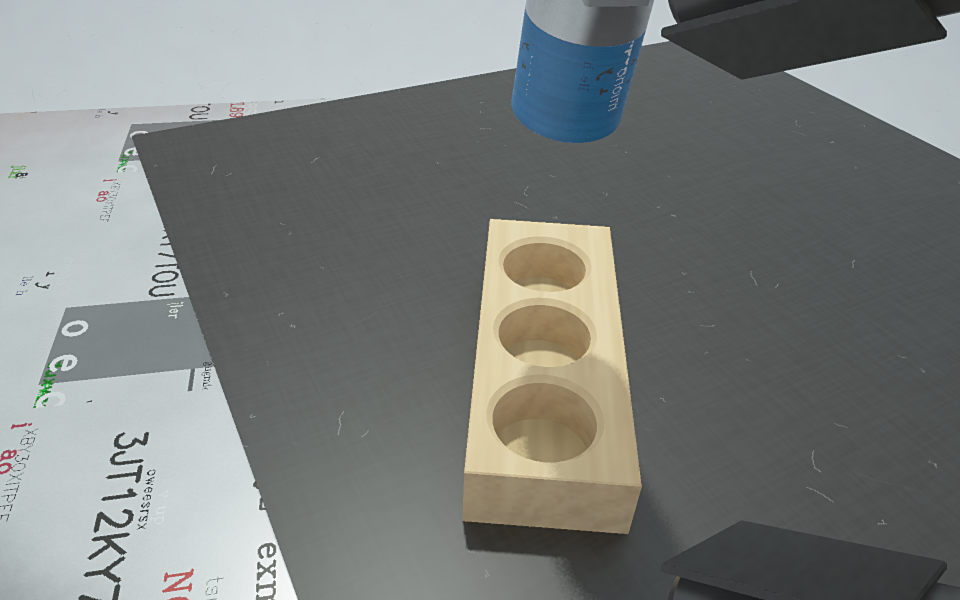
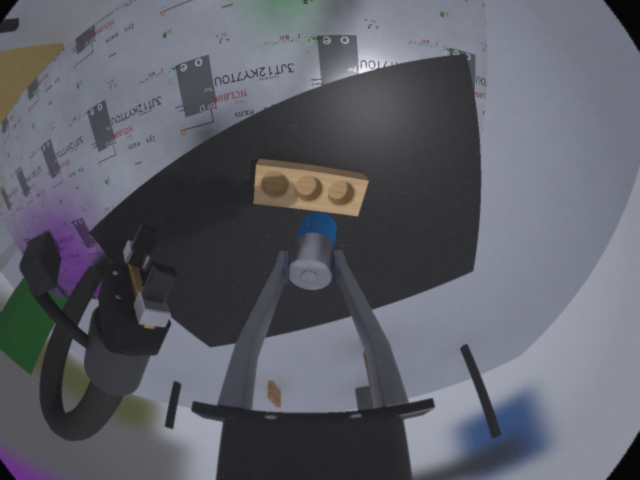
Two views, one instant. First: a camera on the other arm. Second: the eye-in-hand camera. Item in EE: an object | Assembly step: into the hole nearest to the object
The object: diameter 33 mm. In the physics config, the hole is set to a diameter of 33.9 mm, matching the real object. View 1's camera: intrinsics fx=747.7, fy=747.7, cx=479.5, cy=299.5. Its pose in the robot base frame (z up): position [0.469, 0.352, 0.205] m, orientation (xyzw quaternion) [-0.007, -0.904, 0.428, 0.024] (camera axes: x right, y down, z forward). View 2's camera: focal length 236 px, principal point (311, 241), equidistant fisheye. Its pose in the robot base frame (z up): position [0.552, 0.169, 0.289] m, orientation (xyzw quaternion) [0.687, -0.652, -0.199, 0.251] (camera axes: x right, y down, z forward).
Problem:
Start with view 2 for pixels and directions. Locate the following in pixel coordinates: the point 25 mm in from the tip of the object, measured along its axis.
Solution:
(315, 244)
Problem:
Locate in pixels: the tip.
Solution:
(318, 227)
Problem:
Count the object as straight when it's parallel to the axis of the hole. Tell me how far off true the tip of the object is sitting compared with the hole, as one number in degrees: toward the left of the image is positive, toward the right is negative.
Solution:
-11°
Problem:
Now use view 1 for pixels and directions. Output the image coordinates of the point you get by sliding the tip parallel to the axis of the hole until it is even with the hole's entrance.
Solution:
(541, 320)
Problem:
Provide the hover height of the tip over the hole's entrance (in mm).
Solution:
84
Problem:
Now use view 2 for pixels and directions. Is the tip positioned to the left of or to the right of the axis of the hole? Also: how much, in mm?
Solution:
6 mm right
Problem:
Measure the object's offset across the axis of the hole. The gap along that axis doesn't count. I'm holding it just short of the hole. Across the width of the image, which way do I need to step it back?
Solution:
To the left.
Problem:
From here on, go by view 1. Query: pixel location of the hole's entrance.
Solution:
(545, 330)
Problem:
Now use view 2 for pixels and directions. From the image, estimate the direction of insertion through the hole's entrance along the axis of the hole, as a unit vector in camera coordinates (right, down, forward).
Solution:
[-0.05, -0.60, 0.80]
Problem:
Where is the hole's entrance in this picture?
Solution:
(308, 189)
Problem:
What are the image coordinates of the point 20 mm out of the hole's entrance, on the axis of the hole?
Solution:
(309, 196)
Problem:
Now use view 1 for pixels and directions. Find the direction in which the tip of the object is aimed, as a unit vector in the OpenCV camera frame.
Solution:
[-0.09, 0.64, 0.76]
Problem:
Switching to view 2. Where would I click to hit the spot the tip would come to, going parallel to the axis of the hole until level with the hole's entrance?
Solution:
(313, 189)
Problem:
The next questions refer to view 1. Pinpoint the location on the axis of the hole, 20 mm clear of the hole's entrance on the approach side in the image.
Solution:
(550, 287)
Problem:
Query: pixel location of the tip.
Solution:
(566, 109)
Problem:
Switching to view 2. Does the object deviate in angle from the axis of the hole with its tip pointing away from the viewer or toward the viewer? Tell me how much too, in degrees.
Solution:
1° toward
